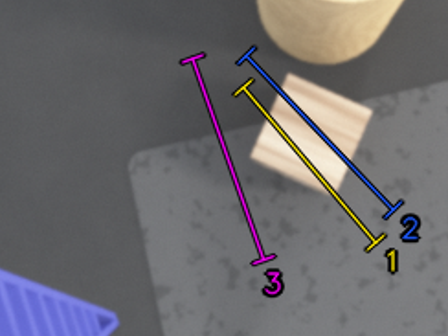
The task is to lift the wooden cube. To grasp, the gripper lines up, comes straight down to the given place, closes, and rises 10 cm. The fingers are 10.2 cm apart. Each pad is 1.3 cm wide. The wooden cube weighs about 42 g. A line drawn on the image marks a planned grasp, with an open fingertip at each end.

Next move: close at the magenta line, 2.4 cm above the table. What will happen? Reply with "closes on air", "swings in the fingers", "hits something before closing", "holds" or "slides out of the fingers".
closes on air
